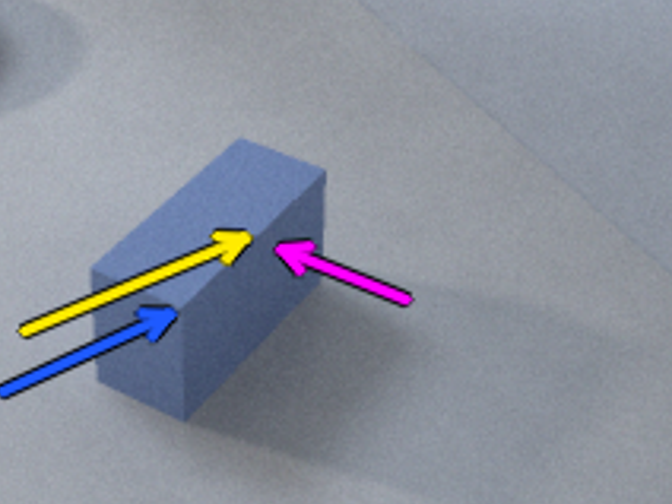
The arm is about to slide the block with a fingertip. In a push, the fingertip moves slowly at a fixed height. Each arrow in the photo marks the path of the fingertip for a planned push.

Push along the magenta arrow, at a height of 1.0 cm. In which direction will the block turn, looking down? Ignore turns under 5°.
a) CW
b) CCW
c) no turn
b
